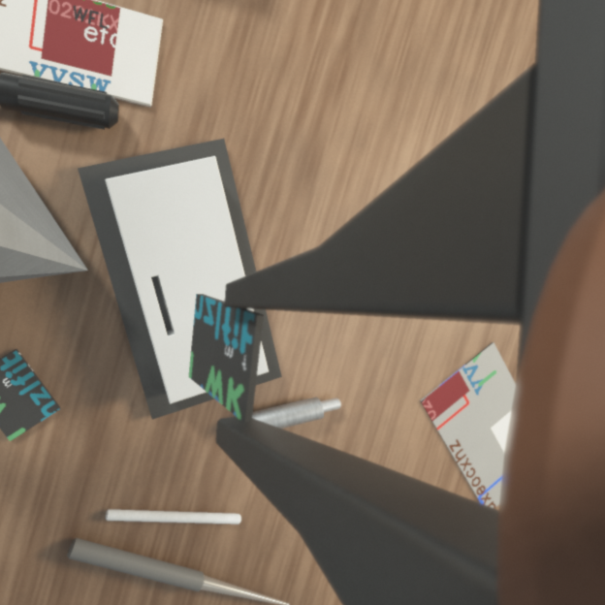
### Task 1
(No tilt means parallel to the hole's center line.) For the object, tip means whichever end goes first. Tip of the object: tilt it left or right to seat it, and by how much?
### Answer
Right by 15°

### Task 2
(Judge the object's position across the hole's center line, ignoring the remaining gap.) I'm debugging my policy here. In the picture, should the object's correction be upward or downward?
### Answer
Upward

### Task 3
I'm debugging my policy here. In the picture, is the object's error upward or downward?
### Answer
Downward

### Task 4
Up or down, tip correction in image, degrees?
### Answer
Down 5°

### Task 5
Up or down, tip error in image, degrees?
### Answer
Up 5°

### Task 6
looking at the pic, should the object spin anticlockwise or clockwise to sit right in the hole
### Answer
anticlockwise

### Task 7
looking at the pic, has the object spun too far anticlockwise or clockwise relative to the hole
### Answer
clockwise

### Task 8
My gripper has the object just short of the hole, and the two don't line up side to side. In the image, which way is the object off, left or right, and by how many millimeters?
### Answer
Right, 5.3 mm

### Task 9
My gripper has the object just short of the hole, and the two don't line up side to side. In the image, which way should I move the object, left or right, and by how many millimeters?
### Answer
Left, 5.3 mm

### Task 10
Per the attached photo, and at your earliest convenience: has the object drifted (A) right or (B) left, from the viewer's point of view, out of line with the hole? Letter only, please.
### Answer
A
